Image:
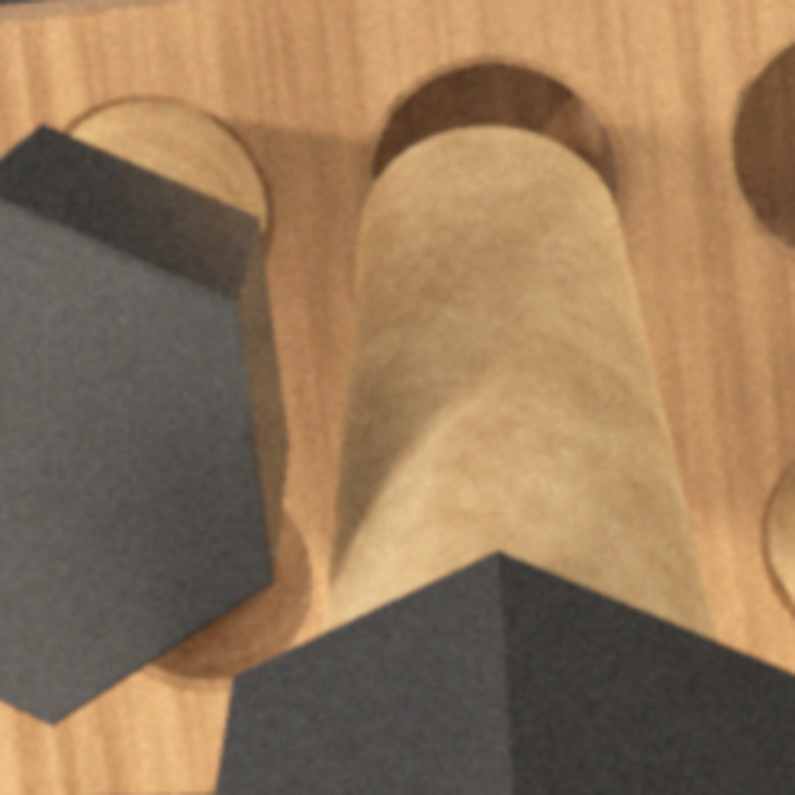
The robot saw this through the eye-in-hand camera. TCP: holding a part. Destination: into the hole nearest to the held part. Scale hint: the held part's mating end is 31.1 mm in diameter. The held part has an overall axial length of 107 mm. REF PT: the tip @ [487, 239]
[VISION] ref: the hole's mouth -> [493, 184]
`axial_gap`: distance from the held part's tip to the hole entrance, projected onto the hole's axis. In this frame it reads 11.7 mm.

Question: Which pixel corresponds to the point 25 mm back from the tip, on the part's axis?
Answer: [495, 359]
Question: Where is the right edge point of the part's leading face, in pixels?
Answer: [619, 248]
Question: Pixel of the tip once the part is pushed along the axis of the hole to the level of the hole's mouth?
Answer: [479, 216]
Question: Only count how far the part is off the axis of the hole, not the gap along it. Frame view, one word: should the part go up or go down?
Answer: up
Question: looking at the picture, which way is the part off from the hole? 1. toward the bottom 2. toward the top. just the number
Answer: 1
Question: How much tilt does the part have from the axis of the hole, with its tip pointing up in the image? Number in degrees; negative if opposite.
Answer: 16
